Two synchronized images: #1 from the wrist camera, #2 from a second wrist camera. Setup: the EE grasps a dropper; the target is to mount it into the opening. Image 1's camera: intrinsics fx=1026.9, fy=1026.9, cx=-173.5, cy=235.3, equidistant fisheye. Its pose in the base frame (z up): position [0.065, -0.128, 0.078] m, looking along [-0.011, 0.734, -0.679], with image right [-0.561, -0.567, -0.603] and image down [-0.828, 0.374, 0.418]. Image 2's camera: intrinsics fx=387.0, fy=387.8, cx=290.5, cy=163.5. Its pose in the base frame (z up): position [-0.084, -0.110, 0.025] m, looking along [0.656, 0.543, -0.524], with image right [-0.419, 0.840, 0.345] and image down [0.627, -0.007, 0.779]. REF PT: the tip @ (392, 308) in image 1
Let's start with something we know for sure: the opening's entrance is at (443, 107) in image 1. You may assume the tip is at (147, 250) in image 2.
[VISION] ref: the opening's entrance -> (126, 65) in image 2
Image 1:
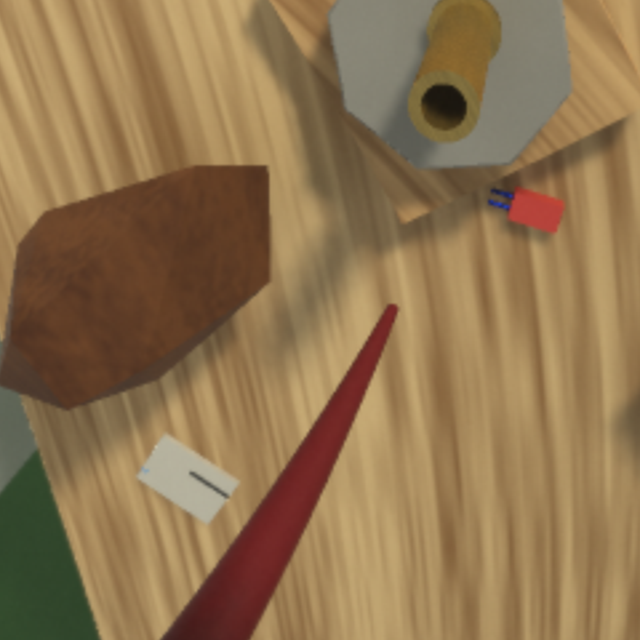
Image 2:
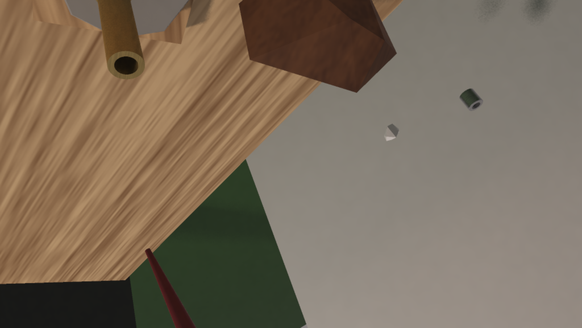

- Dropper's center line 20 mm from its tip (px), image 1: (330, 429)
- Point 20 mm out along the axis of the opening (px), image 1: (432, 145)
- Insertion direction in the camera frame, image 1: [0.60, -0.42, 0.68]
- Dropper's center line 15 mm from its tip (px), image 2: (169, 294)
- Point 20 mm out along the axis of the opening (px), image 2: (133, 100)
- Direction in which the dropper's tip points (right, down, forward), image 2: [-0.56, -0.69, 0.45]
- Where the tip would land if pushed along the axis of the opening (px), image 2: (116, 66)
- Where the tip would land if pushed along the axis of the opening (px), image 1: (456, 94)
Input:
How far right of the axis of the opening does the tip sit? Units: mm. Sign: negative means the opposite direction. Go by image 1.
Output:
2
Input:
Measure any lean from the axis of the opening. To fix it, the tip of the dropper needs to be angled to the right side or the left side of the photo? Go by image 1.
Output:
It needs to be angled to the left side.
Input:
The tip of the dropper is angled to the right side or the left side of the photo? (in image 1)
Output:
It is angled to the right side.
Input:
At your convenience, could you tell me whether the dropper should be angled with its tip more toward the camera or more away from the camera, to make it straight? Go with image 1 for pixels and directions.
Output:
Away
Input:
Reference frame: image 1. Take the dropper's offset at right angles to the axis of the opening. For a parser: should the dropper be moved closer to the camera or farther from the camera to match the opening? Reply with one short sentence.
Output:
It should be moved farther from the camera.
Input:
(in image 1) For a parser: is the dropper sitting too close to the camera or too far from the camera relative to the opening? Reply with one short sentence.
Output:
It is too close to the camera.
